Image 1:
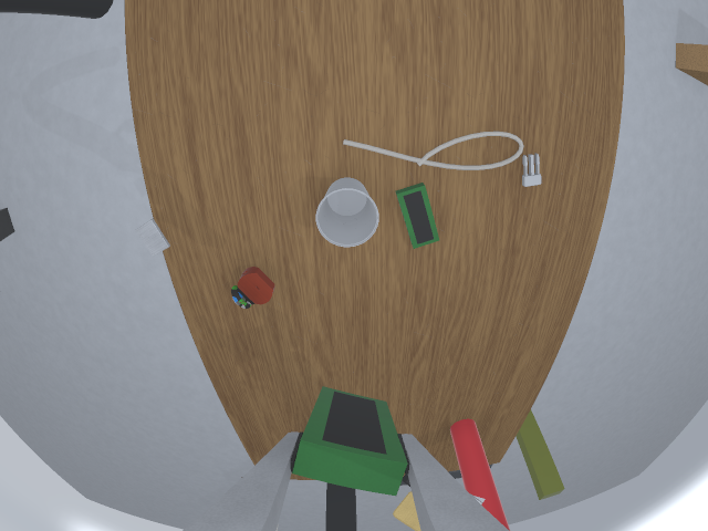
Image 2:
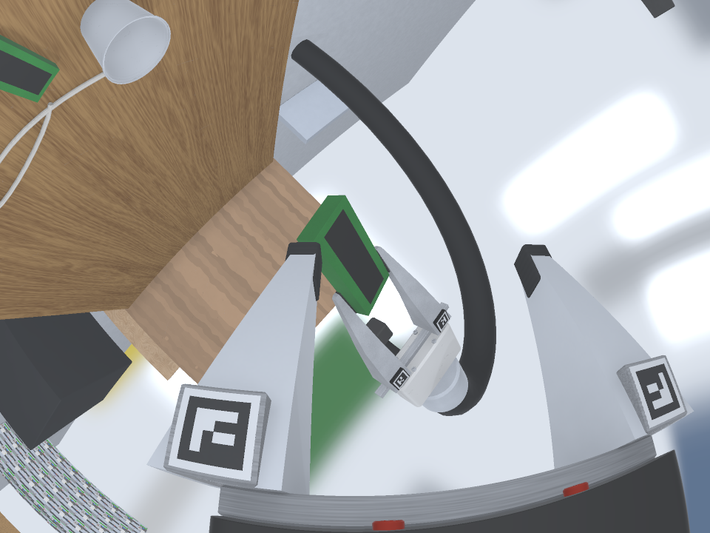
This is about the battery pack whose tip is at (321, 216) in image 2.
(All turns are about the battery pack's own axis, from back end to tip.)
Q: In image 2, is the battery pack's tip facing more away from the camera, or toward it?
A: Toward

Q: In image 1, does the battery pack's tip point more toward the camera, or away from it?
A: Away

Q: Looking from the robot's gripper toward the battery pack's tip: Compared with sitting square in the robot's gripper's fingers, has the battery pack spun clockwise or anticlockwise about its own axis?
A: Clockwise

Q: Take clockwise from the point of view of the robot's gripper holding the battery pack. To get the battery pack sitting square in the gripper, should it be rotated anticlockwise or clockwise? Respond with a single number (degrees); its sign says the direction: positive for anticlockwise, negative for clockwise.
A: 13
